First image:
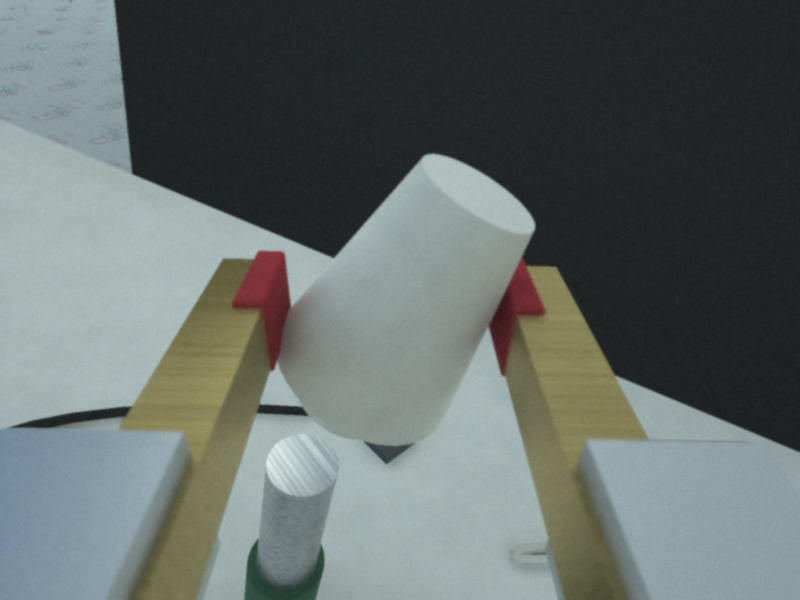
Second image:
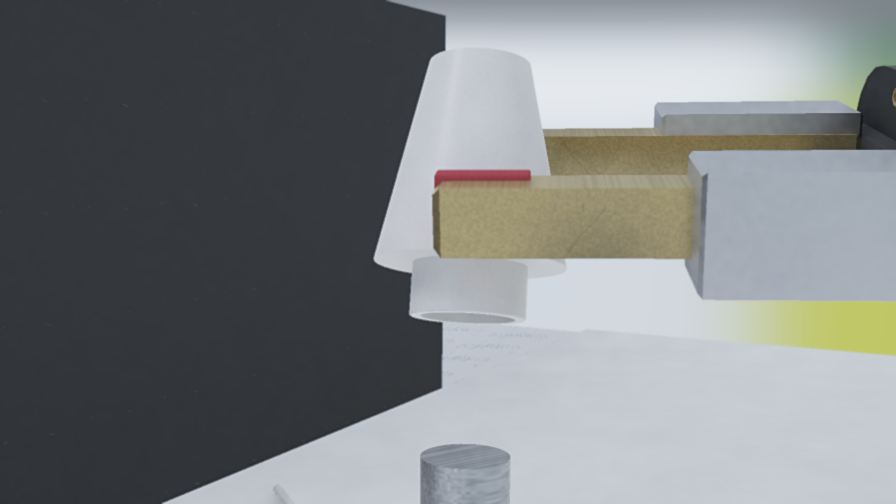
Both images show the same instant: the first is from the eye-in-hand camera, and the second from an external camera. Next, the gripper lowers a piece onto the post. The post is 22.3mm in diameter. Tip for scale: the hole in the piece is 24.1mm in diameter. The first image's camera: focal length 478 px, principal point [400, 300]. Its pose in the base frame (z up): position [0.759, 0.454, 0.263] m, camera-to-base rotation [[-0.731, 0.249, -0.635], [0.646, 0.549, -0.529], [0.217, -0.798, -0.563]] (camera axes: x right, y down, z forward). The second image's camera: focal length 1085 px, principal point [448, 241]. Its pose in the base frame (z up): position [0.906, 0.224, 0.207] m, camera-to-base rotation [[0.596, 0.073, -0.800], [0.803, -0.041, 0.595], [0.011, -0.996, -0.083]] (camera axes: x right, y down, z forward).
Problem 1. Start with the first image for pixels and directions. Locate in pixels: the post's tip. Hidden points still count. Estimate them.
[303, 463]
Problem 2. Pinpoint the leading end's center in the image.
[346, 393]
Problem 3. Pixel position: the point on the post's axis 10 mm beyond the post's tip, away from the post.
[306, 443]
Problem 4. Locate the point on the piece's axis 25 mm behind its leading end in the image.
[387, 331]
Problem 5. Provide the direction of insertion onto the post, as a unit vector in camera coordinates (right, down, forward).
[-0.22, 0.80, 0.56]
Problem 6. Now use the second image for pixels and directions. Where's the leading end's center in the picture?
[467, 318]
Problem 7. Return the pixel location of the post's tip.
[465, 455]
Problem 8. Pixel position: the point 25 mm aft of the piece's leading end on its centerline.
[472, 220]
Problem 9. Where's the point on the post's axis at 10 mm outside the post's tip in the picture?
[465, 415]
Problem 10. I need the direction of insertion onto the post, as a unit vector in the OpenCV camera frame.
[-0.01, 1.00, 0.08]
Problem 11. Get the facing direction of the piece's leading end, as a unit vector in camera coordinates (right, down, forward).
[-0.05, 0.98, -0.17]
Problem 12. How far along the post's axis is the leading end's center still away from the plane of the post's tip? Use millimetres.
33 mm
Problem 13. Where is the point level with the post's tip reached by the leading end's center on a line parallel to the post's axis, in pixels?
[466, 446]
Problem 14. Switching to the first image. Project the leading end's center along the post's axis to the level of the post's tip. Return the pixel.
[330, 466]
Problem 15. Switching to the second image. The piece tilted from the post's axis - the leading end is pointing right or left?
left
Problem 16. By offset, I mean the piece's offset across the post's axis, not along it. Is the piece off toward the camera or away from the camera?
away from the camera
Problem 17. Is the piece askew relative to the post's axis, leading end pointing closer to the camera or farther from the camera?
closer
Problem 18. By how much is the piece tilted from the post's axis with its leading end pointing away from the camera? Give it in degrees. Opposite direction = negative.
-15
